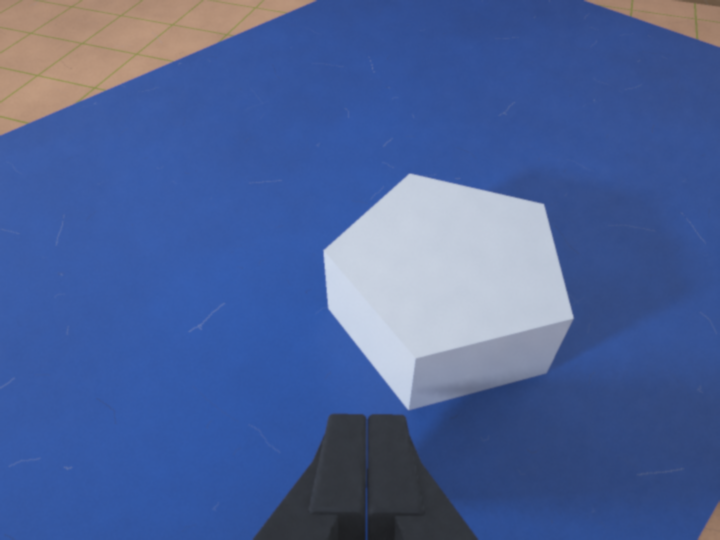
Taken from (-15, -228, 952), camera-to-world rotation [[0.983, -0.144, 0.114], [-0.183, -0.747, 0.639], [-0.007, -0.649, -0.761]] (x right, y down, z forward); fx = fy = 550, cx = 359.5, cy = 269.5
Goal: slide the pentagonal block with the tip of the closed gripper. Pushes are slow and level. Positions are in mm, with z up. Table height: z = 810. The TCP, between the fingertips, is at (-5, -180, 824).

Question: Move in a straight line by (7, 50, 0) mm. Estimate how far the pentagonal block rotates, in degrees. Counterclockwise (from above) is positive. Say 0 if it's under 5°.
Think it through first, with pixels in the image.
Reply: The push goes from (366, 464) to (358, 294).
In the image, it goes mostly up.
The center of mass is at (446, 284).
The push's line passes left of the center of mass.
Pushing up, left of the center of mass, turns it clockwise.
Answer: -20
